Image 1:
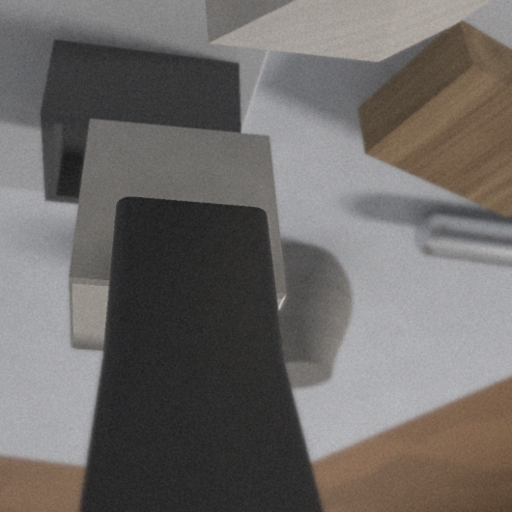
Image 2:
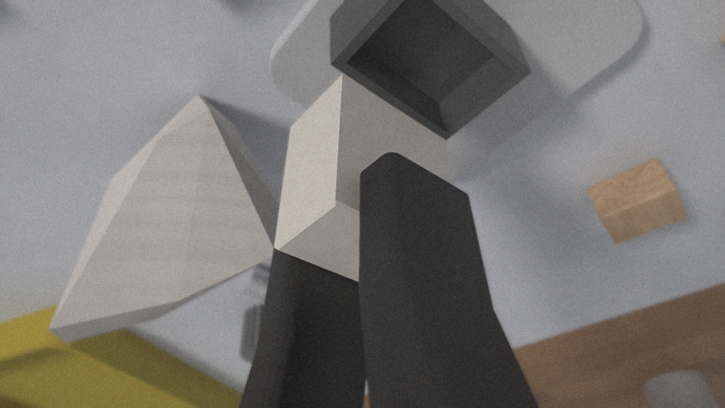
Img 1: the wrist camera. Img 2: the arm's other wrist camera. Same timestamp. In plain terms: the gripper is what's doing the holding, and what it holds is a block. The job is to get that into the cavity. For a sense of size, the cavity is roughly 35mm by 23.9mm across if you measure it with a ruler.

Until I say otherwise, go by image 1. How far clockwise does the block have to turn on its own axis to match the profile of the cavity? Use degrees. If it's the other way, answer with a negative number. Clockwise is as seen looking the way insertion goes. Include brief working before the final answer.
Across its leading end, its midline runs from (92, 158) to (253, 173)
Matched to the cavity, that would run from (93, 157) to (253, 174)
So it's rolled about 1° anticlockwise
=> 1

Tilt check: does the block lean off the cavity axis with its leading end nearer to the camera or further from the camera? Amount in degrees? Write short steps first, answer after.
If it were straight, the block would be seen about 50° from end-on
It's seen about 45° from end-on
Its rear end leans 50 - 45 = 5° nearer to the camera, so its leading end points further from the camera
=> further, 5°

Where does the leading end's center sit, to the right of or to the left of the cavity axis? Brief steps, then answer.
Leading end at (174, 166), cavity at (136, 171)
Gap along the axis ≈ 11.9 mm
Pushed straight in, it lands at (176, 118)
Its miss has a component of 36.6 px to the right
Scale that way ≈ 4.85 px/mm
Offset = 36.6 / 4.85 = 7.5 mm
=> right

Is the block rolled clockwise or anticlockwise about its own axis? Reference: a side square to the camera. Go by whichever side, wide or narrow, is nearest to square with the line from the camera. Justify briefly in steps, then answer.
Across its leading end, its midline runs from (92, 158) to (253, 173)
Square to the camera, that would run from (93, 164) to (255, 167)
So it's rolled about 6° clockwise
=> clockwise

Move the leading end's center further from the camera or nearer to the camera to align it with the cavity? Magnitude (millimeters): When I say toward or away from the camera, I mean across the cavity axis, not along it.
further, 16.8 mm

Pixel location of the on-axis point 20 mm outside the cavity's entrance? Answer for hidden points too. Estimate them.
(130, 248)

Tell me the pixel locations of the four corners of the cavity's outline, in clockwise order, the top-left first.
(53, 123), (226, 143), (205, 211), (55, 195)

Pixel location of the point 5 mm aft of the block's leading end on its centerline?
(173, 185)

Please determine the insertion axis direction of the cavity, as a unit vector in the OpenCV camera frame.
[0.03, -0.85, 0.53]

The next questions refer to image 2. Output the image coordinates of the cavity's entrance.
(432, 68)

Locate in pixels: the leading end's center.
(369, 131)

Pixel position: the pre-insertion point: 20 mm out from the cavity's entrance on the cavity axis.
(445, 122)

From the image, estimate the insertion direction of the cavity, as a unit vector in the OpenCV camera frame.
[-0.05, -0.75, 0.65]

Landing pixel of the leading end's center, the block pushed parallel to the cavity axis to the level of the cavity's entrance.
(366, 100)
